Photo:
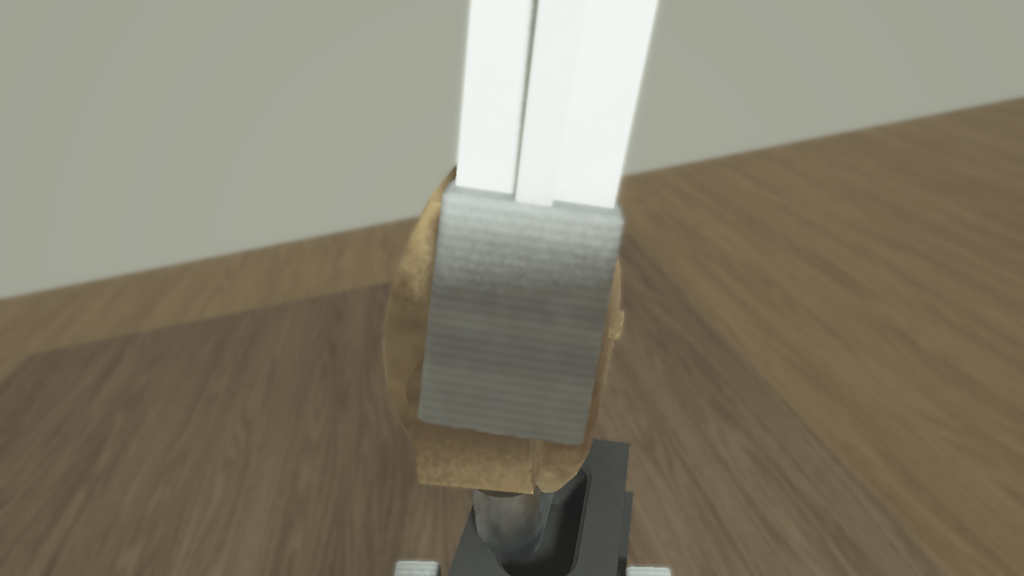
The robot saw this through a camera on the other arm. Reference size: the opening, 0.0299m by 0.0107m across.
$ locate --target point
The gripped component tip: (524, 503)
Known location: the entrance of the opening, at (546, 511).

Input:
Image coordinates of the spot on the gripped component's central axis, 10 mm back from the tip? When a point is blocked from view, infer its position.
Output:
(521, 451)
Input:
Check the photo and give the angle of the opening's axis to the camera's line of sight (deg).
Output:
50.8°
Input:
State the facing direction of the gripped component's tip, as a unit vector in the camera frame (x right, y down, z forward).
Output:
[0.06, 0.89, 0.45]
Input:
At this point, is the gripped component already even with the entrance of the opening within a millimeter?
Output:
yes
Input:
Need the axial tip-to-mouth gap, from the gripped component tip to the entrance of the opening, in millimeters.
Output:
1.0 mm
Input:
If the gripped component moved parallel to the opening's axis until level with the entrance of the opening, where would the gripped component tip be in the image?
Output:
(524, 508)
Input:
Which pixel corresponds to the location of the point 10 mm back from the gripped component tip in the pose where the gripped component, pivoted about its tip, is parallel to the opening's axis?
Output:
(526, 450)
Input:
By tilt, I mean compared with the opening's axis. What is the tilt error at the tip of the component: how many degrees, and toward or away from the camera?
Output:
2.4° away from the camera
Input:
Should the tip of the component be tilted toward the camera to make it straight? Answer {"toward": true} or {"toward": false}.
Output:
{"toward": true}
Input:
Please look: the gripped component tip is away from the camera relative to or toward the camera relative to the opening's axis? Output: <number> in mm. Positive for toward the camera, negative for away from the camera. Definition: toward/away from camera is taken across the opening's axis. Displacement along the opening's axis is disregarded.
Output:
-0.5
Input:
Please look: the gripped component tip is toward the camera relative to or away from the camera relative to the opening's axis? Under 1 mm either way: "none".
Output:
none
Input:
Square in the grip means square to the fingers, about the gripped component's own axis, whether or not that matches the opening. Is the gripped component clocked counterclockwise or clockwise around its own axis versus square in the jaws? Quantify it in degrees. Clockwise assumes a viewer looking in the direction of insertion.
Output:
clockwise, 9.0°
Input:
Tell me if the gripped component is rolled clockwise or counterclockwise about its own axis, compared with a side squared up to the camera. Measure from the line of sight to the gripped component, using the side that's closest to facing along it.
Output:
clockwise
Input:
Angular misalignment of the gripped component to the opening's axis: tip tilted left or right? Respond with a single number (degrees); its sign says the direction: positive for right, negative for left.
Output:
4.7
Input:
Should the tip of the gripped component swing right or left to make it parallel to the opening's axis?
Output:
left
